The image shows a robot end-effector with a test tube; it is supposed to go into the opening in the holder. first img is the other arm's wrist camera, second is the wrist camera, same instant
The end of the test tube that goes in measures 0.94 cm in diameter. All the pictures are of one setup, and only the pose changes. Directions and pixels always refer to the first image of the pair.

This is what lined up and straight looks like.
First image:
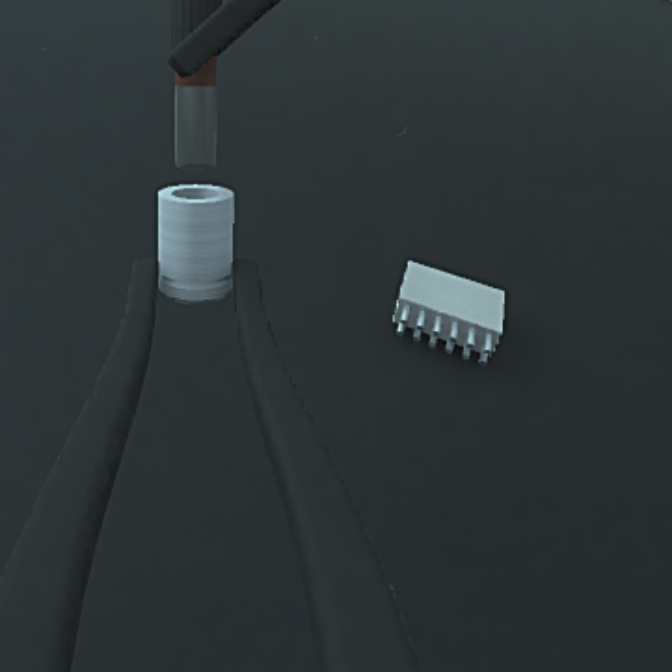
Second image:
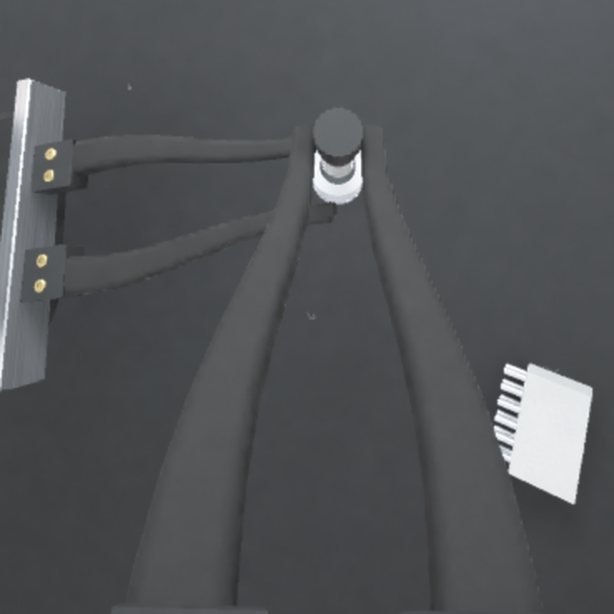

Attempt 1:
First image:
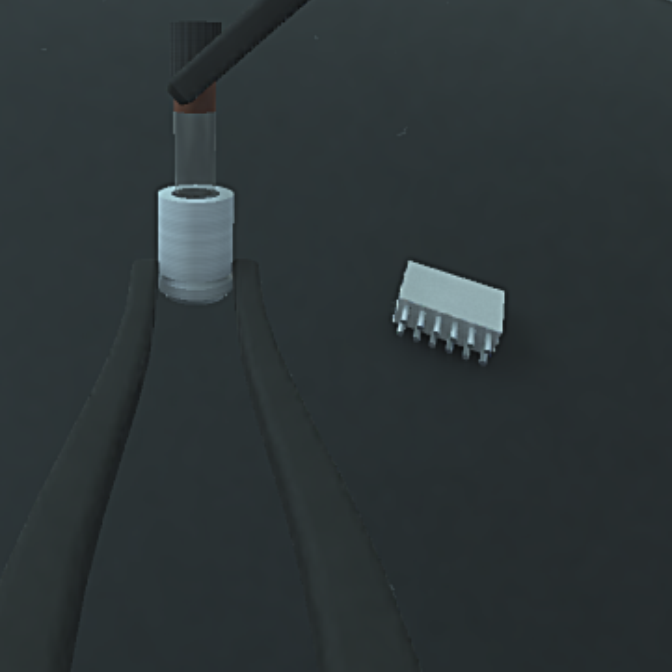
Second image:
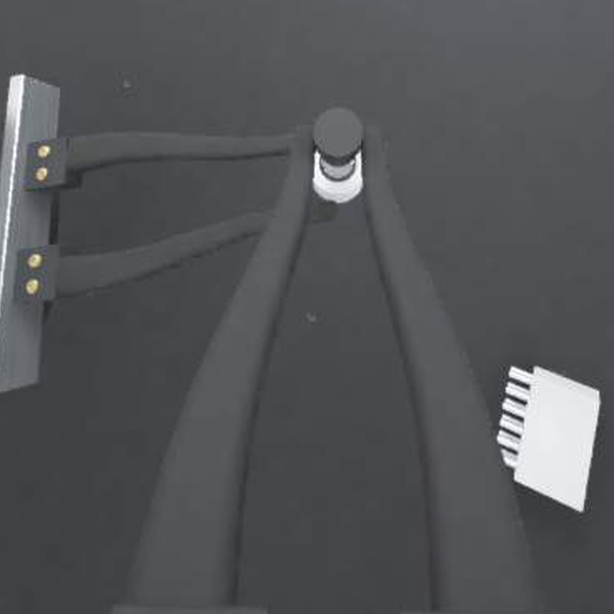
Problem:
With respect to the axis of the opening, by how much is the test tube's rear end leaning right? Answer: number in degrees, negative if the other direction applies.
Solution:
0

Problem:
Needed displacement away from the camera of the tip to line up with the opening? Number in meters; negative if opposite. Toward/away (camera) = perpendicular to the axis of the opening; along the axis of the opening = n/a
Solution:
0.0000
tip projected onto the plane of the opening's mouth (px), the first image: [194, 193]
